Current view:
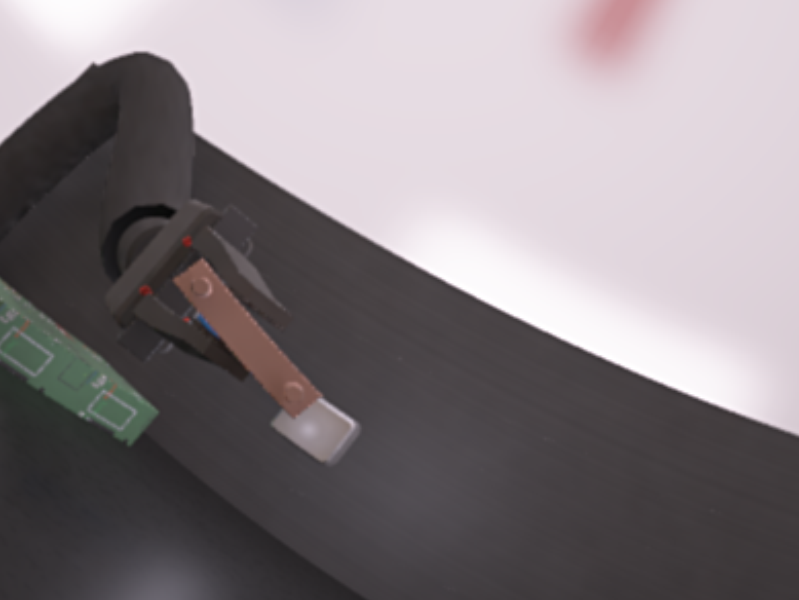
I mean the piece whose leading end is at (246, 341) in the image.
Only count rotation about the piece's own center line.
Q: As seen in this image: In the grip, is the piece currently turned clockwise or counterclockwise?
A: clockwise
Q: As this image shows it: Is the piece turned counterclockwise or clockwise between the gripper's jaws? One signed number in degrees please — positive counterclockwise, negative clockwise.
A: -13
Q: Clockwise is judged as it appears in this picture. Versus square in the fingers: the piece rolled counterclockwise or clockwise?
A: clockwise
